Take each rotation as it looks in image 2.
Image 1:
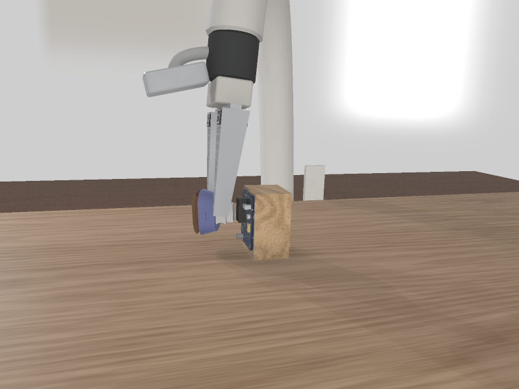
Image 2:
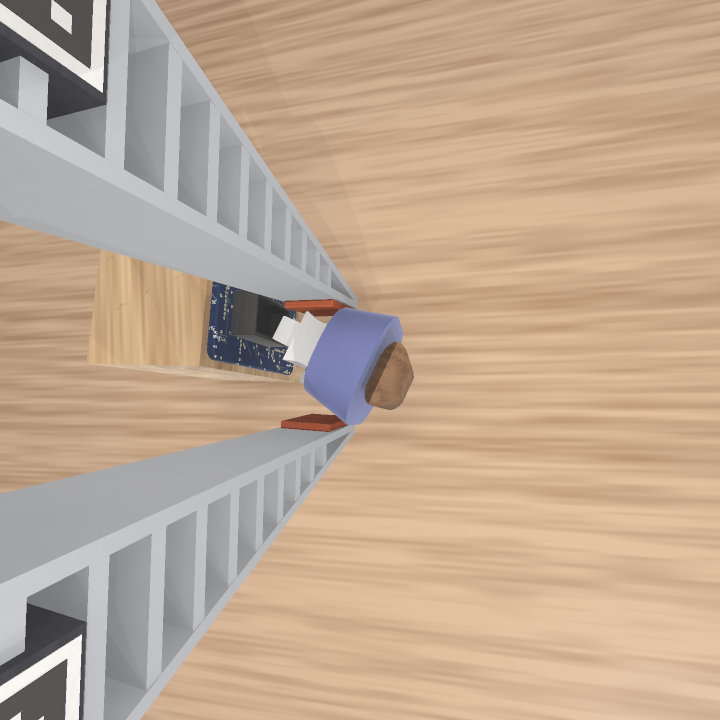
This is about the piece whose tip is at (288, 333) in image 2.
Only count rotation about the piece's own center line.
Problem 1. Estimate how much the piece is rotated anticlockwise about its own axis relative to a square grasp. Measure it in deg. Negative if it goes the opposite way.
-8

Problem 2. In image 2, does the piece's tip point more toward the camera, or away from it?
away

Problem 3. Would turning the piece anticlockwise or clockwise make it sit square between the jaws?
anticlockwise
